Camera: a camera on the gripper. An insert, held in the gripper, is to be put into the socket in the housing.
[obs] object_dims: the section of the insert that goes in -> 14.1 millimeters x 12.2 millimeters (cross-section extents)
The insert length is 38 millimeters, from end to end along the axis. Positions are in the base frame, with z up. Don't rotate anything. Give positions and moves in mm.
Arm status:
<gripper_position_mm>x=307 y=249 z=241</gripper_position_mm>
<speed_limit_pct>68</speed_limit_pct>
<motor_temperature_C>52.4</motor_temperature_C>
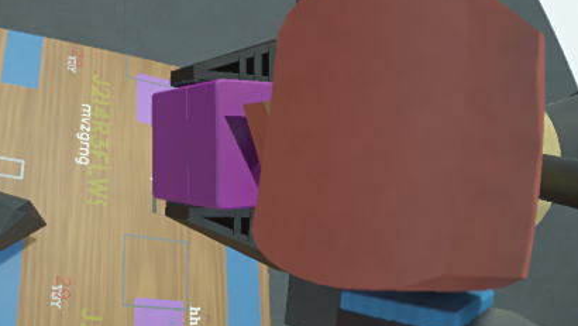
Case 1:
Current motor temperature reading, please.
52.4 C
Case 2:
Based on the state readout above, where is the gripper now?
x=307 y=249 z=241
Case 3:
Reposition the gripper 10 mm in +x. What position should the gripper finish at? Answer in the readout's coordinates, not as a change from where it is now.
x=317 y=249 z=241
